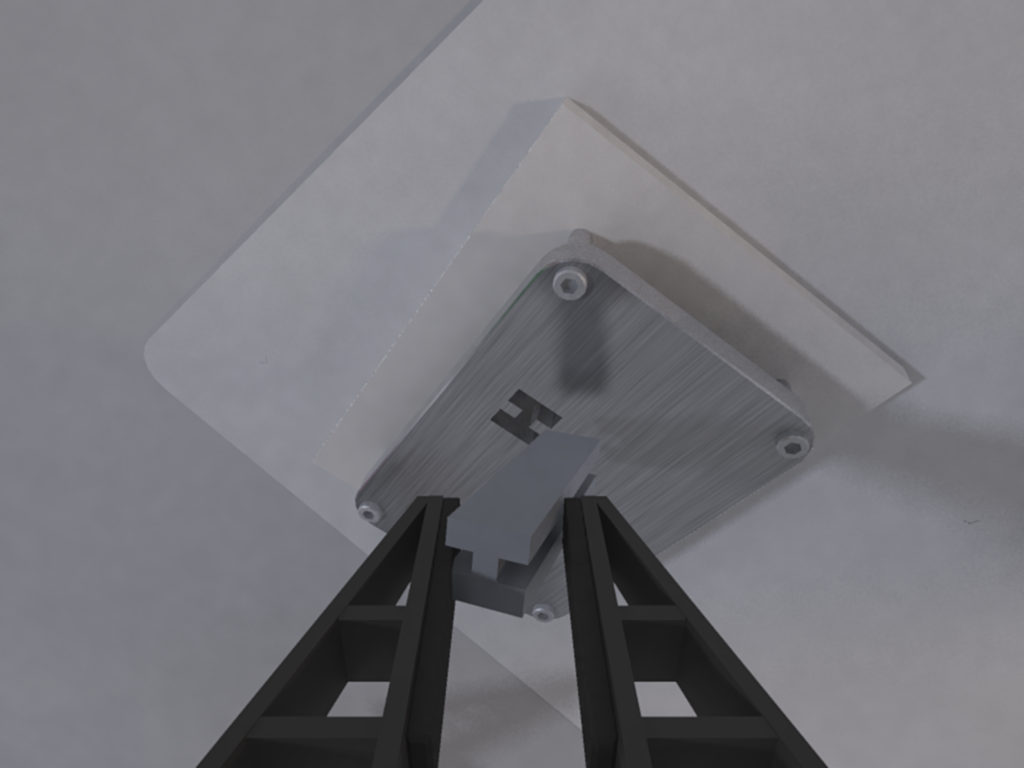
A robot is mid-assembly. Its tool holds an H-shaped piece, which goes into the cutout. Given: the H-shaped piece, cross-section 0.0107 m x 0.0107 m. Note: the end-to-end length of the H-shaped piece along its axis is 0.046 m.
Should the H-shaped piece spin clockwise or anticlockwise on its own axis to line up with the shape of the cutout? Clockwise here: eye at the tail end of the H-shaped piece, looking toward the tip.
clockwise

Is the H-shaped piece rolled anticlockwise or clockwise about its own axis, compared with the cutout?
anticlockwise

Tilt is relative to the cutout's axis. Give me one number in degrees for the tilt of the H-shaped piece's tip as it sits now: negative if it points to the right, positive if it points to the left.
-11°

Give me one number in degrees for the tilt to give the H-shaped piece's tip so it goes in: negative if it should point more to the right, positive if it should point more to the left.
+11°

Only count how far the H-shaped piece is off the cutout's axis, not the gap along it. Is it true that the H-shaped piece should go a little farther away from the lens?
Yes

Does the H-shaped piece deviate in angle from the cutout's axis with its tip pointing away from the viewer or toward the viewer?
away

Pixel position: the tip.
(569, 461)

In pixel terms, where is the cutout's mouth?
(525, 418)

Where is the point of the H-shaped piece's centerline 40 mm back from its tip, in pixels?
(501, 546)

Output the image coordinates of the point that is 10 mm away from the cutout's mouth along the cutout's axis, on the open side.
(517, 450)

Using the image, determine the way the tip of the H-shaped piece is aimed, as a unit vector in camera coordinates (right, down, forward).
[0.31, -0.16, 0.94]

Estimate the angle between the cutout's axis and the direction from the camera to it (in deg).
41 deg

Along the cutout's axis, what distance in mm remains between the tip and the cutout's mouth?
13 mm

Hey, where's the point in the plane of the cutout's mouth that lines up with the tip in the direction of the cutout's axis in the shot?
(576, 419)
